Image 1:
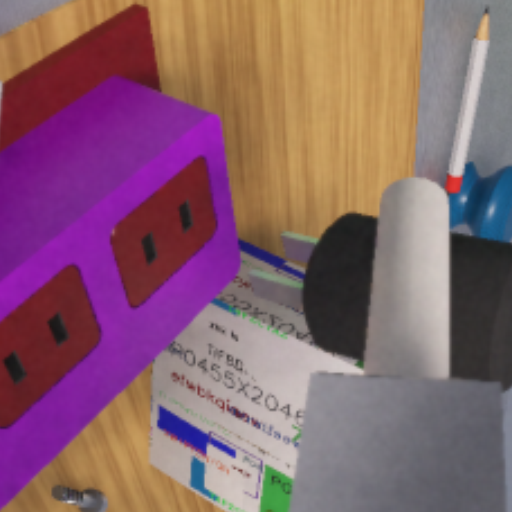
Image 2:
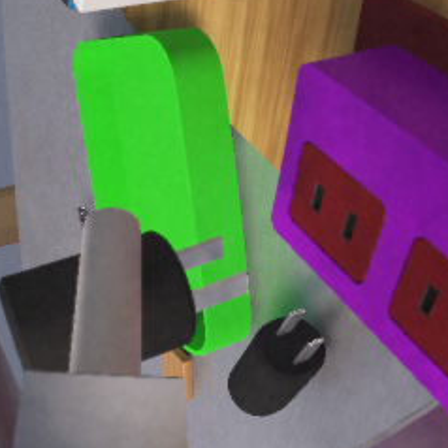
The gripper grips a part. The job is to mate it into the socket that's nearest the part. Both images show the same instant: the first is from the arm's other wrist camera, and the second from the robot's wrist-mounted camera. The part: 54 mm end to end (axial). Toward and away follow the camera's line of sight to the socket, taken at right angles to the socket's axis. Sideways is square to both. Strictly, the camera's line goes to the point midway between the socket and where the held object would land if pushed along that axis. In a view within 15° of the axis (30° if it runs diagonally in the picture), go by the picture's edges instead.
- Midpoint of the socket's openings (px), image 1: (168, 232)
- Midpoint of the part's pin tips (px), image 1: (268, 262)
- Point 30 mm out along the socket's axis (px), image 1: (275, 285)
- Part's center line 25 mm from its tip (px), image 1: (378, 291)
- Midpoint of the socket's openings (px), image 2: (332, 212)
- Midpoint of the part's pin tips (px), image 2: (234, 263)
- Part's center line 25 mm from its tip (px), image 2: (135, 299)
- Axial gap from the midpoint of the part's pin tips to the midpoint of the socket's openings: 29 mm
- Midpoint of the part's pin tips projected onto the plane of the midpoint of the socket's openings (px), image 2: (327, 229)
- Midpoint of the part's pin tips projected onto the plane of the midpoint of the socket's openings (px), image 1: (164, 212)
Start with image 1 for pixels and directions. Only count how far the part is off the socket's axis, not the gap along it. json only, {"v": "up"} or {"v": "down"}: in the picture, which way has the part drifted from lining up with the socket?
{"v": "up"}
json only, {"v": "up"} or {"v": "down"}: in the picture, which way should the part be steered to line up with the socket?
{"v": "down"}
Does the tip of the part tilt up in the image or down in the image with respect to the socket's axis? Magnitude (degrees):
8.3 degrees down
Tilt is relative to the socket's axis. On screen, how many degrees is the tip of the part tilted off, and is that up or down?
8.3°, down
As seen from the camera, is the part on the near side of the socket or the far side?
near
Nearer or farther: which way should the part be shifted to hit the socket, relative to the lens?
Farther
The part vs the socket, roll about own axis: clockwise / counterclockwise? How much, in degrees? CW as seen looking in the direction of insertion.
0.7 degrees clockwise
